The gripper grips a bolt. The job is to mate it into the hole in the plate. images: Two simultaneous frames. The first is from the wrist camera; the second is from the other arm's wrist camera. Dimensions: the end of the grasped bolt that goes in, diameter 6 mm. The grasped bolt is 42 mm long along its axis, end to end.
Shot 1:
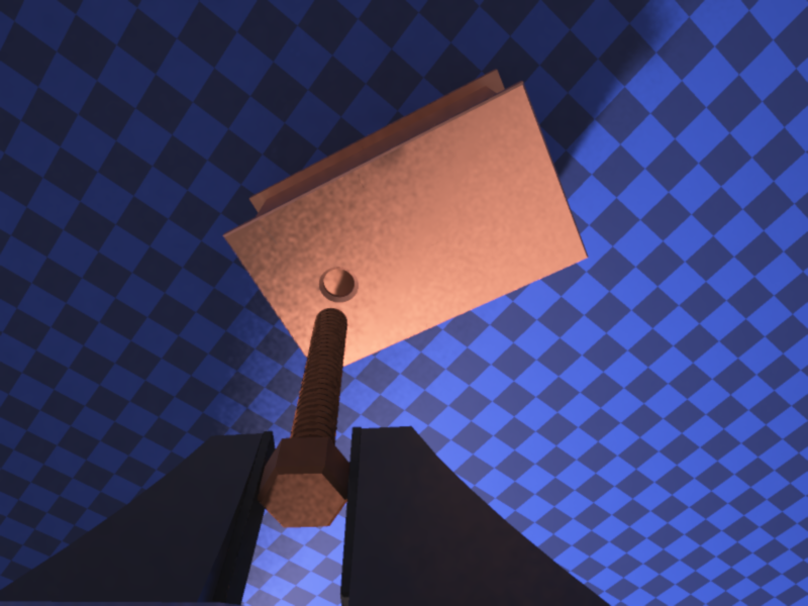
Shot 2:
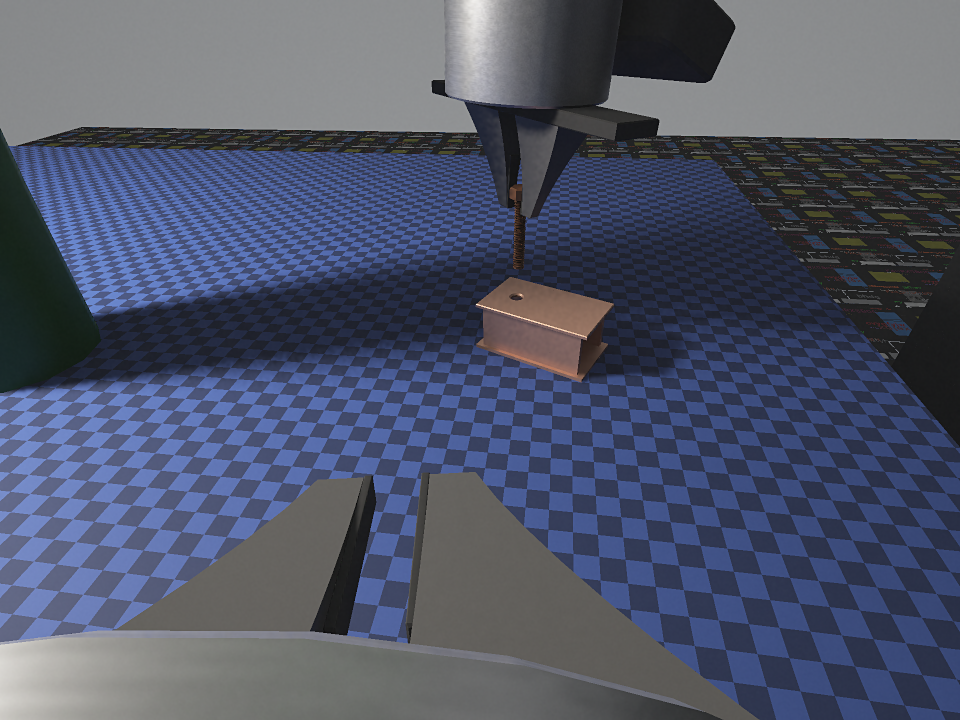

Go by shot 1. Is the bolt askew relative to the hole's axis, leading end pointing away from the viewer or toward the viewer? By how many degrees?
0 degrees
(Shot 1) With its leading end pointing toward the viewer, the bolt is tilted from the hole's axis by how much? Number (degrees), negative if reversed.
0
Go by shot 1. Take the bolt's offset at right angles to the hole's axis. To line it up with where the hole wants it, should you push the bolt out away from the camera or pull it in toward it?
Push out
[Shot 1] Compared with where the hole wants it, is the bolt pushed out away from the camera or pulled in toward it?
Pulled in
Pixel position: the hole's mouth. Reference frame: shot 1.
[338, 285]
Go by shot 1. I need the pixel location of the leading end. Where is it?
[331, 321]
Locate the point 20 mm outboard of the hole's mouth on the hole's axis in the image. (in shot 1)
[331, 333]
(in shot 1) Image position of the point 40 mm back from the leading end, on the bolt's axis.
[305, 486]
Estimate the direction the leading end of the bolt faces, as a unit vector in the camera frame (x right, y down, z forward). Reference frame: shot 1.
[-0.04, -0.45, 0.89]
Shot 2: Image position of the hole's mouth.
[516, 296]
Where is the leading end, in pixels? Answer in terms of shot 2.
[518, 267]
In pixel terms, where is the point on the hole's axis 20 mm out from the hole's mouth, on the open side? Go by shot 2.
[517, 262]
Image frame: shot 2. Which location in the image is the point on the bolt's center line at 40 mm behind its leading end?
[520, 191]
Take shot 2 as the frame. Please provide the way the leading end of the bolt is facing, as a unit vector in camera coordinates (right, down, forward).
[0.01, 0.81, 0.58]
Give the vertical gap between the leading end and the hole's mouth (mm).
17 mm
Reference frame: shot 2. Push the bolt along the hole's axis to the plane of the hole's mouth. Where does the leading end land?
[517, 296]
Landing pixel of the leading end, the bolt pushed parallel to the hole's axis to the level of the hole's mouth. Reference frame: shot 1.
[337, 281]
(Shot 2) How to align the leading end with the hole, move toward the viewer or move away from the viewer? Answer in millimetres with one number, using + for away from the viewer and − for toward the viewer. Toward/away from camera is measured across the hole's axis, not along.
-1
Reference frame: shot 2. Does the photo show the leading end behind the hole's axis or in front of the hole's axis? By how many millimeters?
behind, 1 mm
